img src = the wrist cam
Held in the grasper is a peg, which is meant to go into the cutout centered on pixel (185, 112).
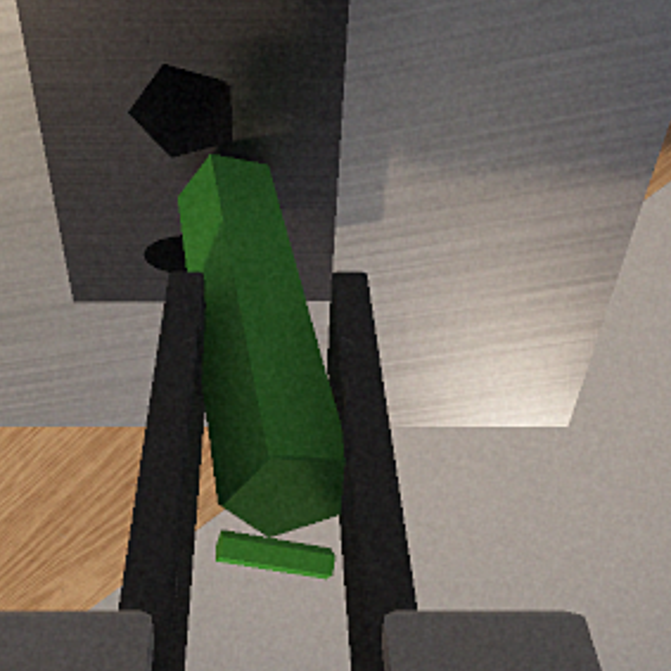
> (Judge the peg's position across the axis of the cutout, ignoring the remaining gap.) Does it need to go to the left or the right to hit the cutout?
left
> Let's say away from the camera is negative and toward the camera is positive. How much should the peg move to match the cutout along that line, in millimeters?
+11.0 mm
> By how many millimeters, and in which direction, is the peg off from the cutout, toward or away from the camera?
11.0 mm away from the camera
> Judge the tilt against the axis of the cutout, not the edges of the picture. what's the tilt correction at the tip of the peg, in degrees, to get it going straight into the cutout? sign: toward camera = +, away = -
+2°
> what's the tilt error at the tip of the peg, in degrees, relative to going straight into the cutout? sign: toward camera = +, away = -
-2°
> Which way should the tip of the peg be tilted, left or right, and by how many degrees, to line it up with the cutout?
Right, 9 degrees
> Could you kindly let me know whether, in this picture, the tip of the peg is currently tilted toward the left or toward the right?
The tip is tilted toward the left.
